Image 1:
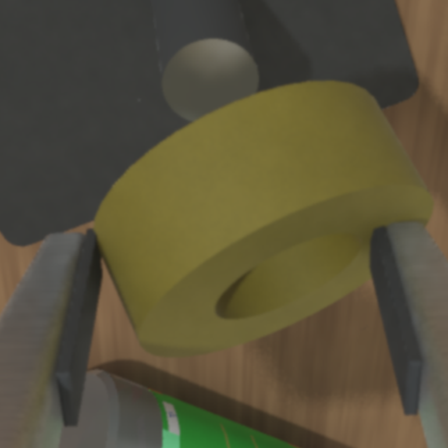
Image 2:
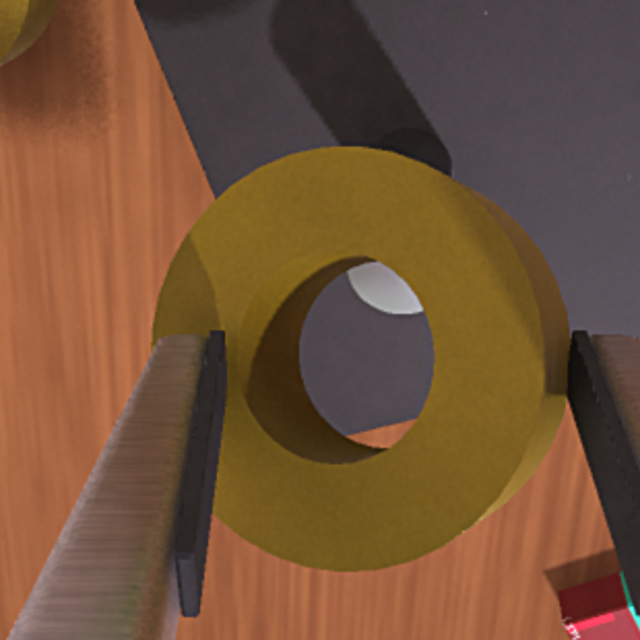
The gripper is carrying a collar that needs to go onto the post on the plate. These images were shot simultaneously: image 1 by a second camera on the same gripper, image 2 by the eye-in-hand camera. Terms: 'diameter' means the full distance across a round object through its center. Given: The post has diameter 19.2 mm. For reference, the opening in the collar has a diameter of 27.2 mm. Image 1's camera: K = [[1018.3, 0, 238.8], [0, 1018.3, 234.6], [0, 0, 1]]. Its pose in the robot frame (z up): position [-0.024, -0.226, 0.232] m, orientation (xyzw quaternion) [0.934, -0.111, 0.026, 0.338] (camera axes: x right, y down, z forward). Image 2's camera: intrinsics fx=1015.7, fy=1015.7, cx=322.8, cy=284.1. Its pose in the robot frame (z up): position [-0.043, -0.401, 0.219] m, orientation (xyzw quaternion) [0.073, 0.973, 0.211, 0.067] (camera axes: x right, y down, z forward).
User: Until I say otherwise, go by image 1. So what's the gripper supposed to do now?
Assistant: Swing the collar's tail end 14° to the left and 29° nearer to the camera, pivoting on its leading end. Then slide it straight on.
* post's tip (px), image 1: (210, 82)
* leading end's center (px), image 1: (238, 179)
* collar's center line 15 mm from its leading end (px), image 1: (275, 251)
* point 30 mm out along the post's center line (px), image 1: (228, 169)
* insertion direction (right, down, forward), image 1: [-0.12, -0.63, 0.77]
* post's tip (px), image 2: (401, 264)
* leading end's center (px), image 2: (384, 354)
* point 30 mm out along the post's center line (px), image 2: (395, 346)
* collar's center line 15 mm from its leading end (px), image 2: (346, 356)
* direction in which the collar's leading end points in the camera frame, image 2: [0.39, 0.05, 0.92]
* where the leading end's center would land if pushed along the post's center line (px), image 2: (392, 263)
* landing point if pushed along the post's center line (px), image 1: (218, 82)
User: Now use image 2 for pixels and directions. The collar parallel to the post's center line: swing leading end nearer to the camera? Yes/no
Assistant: yes
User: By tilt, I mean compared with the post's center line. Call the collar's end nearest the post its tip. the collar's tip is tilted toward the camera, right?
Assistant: no
